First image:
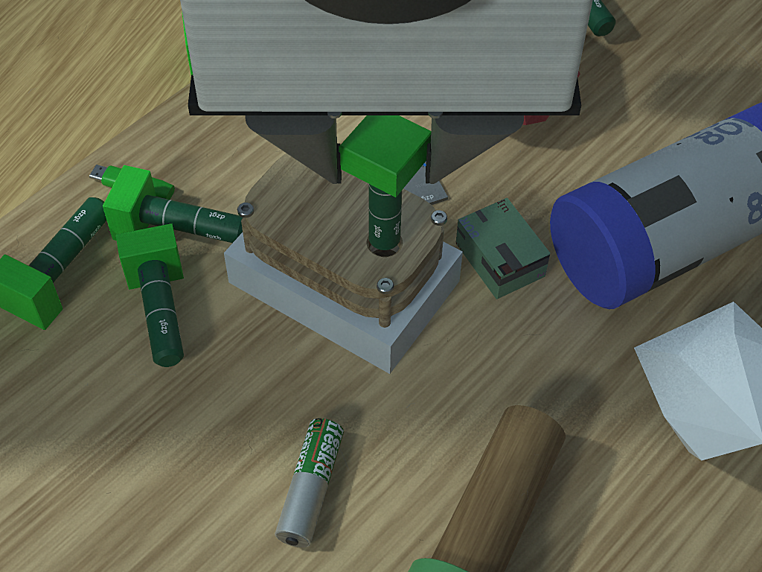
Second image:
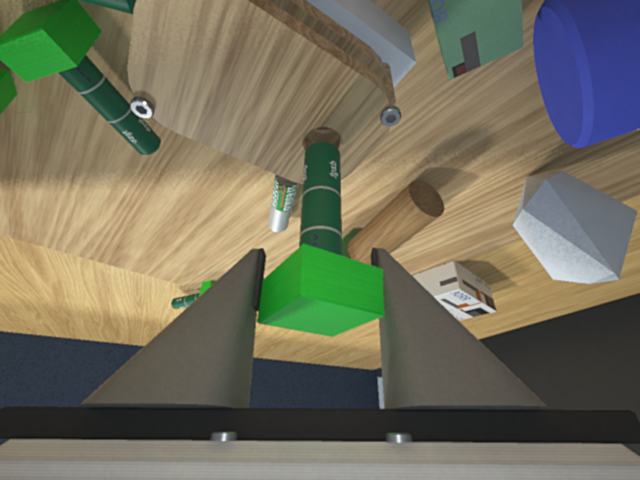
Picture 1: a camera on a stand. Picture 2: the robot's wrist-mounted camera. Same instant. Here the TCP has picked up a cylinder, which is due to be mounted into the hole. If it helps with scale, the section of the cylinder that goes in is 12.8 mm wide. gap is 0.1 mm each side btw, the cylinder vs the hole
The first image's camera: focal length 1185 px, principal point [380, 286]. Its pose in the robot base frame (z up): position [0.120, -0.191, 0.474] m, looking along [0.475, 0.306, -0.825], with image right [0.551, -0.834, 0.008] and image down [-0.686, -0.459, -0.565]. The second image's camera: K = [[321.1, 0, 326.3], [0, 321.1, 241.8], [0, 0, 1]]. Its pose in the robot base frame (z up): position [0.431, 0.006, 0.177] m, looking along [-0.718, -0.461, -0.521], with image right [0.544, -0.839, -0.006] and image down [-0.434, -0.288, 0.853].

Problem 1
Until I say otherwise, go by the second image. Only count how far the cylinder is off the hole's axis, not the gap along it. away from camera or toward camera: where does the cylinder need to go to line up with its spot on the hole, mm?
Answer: toward camera, 1.1 mm
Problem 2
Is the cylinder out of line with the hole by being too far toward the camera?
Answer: No
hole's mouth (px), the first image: [384, 242]
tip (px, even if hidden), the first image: [384, 240]
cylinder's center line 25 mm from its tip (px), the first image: [385, 201]
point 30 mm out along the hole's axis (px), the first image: [385, 196]
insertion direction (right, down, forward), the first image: [-0.01, 0.56, 0.83]
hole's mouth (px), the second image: [322, 143]
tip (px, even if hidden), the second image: [322, 152]
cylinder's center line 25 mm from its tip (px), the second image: [321, 207]
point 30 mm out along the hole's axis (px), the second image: [321, 210]
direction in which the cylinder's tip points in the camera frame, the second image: [0.01, -0.85, 0.52]
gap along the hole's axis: 3.2 mm
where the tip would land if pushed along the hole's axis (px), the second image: [322, 146]
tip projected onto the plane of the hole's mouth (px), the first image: [384, 244]
